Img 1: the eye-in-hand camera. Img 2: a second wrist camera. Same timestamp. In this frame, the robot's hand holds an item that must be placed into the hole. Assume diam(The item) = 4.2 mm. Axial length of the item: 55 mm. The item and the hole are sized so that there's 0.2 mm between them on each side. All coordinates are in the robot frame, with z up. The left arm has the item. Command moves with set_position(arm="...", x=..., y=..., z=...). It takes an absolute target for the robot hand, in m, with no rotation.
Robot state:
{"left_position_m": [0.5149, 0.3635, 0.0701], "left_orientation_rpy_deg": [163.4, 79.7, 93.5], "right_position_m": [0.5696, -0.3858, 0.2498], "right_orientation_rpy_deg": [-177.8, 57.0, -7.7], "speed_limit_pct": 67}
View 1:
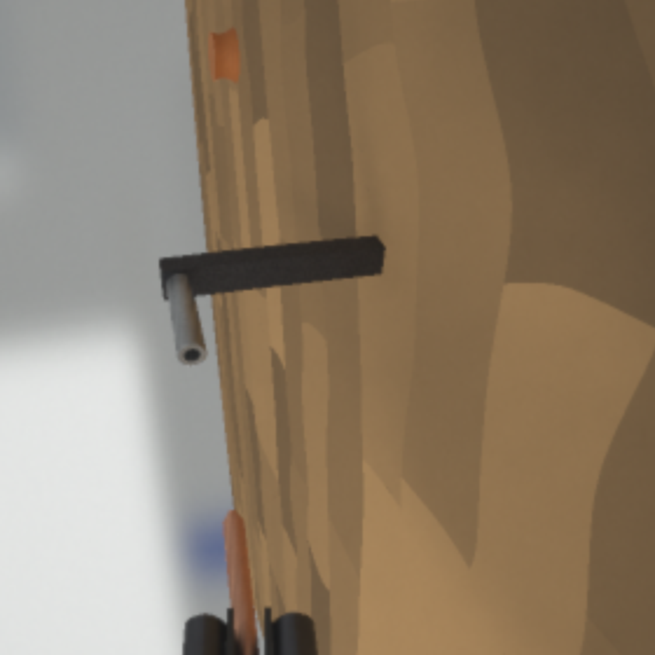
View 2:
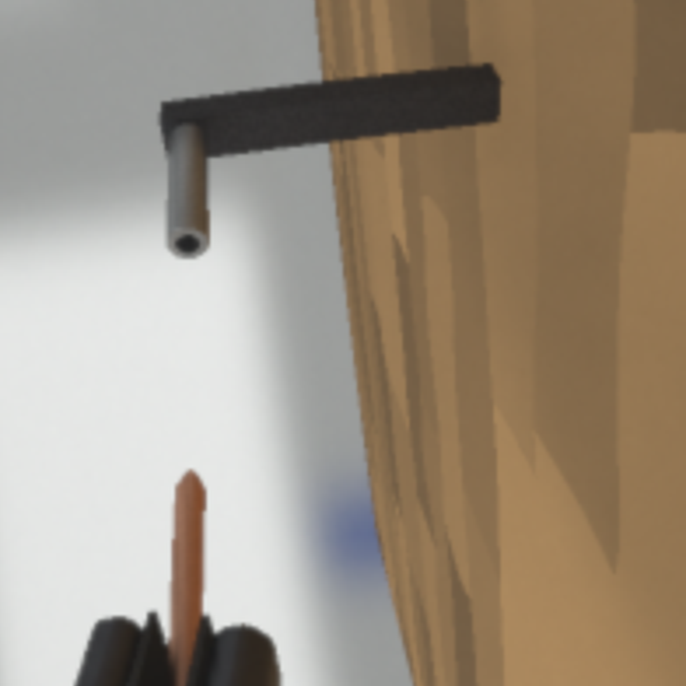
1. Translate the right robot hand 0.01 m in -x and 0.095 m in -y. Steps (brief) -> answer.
Now at [0.5696, -0.3858, 0.2498]
Move by [-0.0100, -0.0950, 0.0000]
x: 0.5696 - 0.0100 = 0.5596
y: -0.3858 - 0.0950 = -0.4808
z: 0.2498 + 0.0000 = 0.2498
Final answer: set_position(arm="right", x=0.5596, y=-0.4808, z=0.2498)
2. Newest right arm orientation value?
[-177.8, 57.0, -7.7]
